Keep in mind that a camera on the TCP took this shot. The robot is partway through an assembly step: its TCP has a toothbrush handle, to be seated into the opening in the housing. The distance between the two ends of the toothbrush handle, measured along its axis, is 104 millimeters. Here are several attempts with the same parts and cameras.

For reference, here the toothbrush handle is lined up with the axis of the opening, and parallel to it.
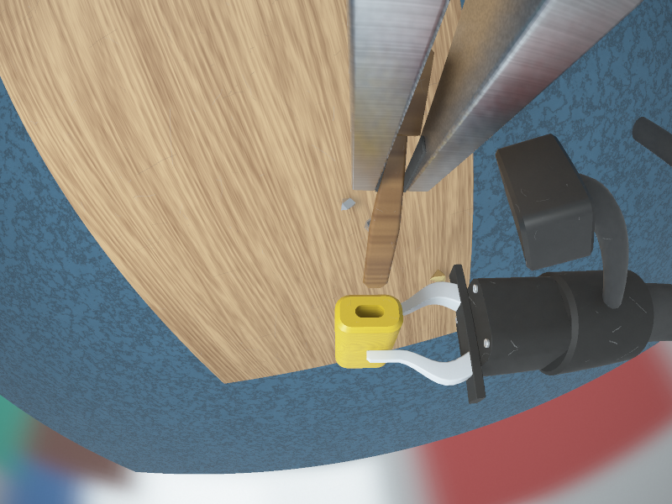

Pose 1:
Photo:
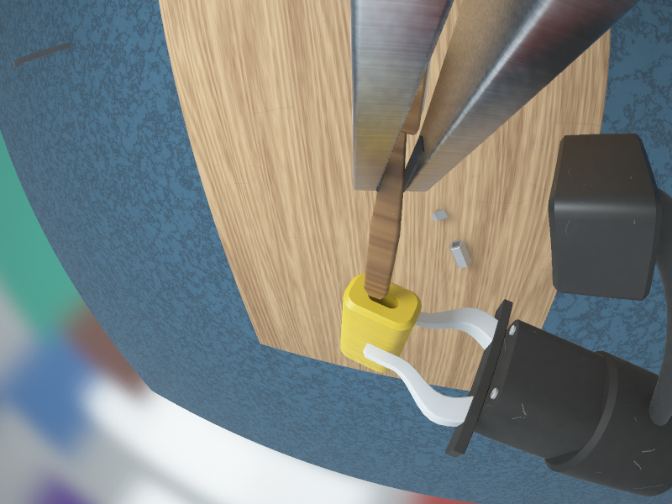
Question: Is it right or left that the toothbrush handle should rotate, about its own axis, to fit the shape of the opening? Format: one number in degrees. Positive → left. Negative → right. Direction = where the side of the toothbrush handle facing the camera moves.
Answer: 3.3

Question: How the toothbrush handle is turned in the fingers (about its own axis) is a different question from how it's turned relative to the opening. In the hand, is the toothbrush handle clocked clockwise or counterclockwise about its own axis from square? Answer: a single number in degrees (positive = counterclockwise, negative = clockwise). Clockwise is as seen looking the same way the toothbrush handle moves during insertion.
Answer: -24.9

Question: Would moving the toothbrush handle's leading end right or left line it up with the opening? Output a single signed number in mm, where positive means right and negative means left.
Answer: 4.0

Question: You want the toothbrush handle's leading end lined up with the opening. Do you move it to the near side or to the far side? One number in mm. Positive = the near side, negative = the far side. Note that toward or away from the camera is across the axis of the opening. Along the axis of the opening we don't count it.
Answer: -1.4

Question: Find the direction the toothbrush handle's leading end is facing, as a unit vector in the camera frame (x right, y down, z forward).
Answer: [0.00, 0.68, 0.74]

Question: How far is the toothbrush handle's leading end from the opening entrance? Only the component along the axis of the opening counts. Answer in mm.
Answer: 2.5 mm
